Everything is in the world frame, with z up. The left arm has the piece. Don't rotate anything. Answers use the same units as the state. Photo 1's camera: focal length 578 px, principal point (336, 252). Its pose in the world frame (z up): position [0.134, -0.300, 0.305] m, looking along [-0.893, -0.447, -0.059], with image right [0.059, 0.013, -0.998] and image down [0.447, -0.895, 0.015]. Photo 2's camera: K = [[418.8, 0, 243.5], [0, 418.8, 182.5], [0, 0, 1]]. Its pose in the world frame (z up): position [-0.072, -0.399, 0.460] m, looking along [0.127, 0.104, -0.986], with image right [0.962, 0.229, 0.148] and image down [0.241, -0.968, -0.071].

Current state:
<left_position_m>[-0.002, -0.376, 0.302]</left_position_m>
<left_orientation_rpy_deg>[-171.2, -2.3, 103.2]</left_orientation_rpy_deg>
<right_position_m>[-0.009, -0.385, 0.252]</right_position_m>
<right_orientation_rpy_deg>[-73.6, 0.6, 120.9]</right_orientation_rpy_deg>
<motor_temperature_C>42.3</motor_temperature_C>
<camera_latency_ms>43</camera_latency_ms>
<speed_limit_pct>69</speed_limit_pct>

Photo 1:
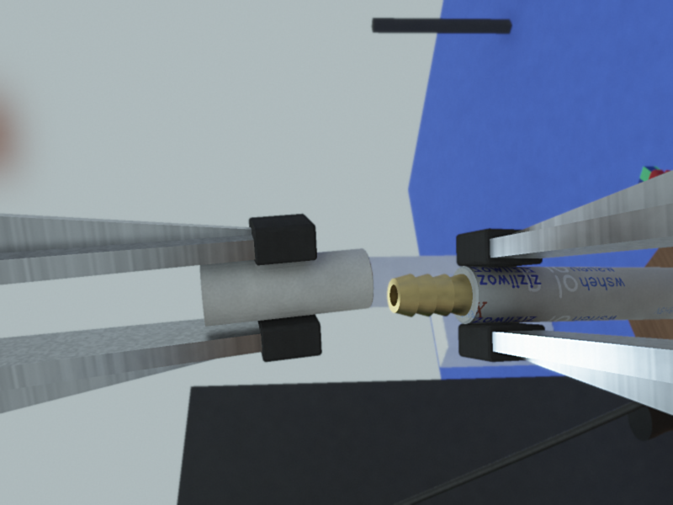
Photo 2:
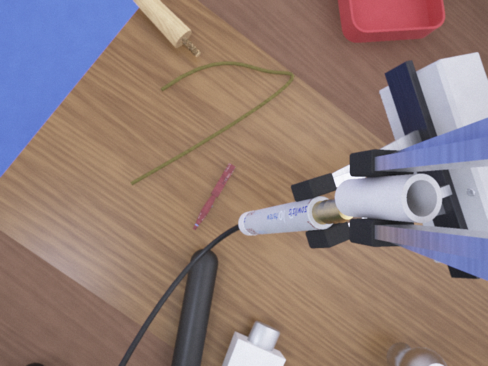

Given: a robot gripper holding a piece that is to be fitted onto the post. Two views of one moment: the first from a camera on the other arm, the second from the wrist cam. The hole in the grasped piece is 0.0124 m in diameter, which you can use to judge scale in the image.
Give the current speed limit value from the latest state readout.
69%
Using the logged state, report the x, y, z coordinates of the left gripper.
[-0.002, -0.376, 0.302]
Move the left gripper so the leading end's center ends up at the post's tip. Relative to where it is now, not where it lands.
[0.002, -0.004, -0.008]
